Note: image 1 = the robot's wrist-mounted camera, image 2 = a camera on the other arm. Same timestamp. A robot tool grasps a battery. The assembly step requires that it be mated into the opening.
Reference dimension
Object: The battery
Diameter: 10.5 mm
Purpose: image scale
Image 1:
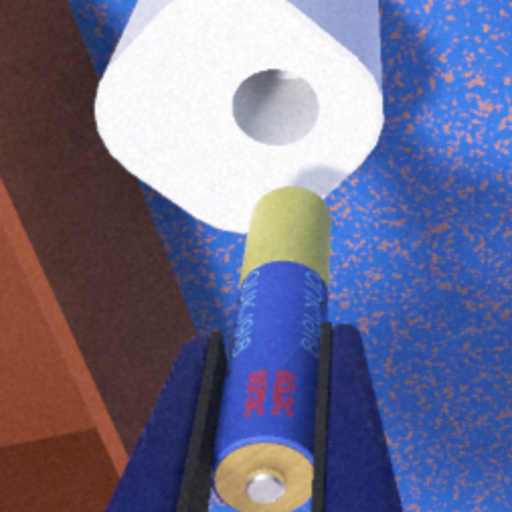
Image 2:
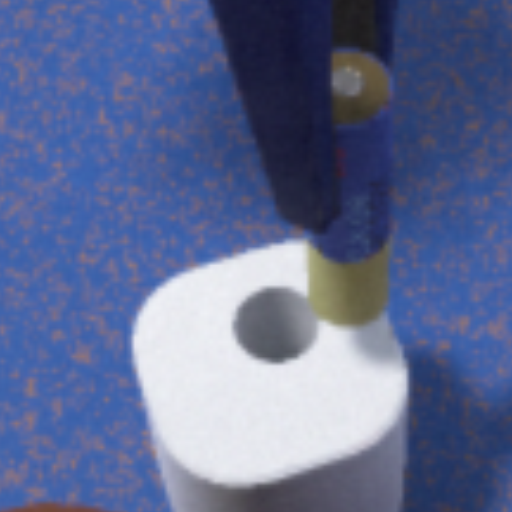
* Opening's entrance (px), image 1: (275,108)
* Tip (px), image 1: (291,218)
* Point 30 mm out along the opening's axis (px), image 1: (257,235)
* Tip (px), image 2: (348,294)
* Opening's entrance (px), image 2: (276,324)
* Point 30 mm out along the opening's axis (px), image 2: (266,201)
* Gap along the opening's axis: 12 mm
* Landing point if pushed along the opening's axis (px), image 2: (348,339)
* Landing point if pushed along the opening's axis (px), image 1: (296,170)

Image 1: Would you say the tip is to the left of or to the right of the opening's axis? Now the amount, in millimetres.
4 mm right

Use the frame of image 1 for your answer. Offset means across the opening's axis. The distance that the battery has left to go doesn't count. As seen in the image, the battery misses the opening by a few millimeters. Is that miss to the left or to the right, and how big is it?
To the right, 4 mm

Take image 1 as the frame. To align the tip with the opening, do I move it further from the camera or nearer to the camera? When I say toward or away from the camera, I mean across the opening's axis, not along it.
Nearer

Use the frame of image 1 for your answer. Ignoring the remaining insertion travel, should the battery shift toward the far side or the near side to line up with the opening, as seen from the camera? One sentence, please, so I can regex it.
It should shift toward the near side.
